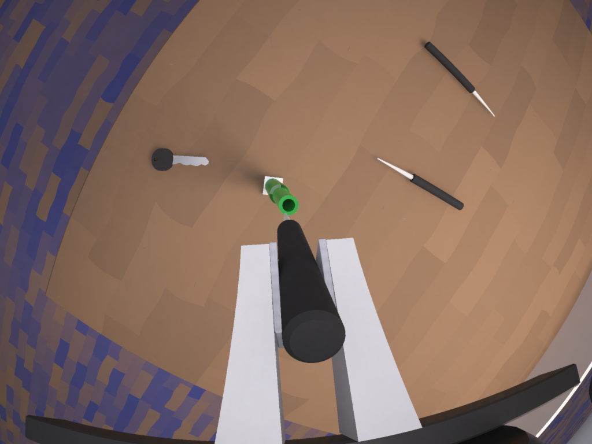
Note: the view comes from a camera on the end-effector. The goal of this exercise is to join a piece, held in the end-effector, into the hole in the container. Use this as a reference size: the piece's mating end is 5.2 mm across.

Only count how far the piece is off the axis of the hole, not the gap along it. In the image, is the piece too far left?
Yes
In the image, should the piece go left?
No
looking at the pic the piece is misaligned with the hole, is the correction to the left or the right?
to the right
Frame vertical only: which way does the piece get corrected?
Toward the top
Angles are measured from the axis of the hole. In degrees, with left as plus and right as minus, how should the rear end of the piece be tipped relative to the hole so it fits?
-4°
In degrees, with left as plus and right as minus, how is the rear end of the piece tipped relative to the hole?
+4°
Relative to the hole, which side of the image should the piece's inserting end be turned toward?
Left
